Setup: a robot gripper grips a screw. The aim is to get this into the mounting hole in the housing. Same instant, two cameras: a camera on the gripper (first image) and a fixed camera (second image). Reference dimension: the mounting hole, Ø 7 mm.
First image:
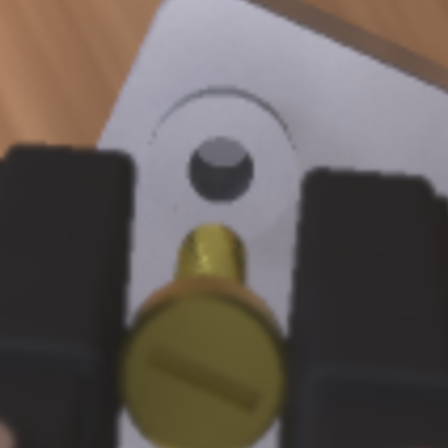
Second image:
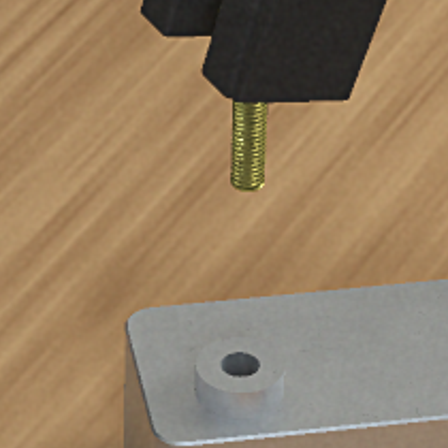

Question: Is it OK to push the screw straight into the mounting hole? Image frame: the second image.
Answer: Yes. It's lined up and straight, so push it straight in.
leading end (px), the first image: [212, 256]
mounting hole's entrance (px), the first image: [220, 170]
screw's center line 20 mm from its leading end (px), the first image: [207, 317]
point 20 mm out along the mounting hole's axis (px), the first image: [218, 208]
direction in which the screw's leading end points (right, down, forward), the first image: [0.02, 0.00, 1.00]
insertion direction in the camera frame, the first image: [0.02, 0.00, 1.00]
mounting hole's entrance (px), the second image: [240, 364]
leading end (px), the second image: [247, 183]
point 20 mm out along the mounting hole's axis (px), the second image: [243, 275]
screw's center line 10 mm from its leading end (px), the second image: [249, 135]
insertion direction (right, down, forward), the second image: [-0.05, 0.81, 0.59]
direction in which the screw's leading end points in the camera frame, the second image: [-0.05, 0.81, 0.59]
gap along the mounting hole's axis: 40 mm
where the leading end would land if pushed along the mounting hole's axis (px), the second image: [241, 365]
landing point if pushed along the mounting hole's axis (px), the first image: [219, 171]
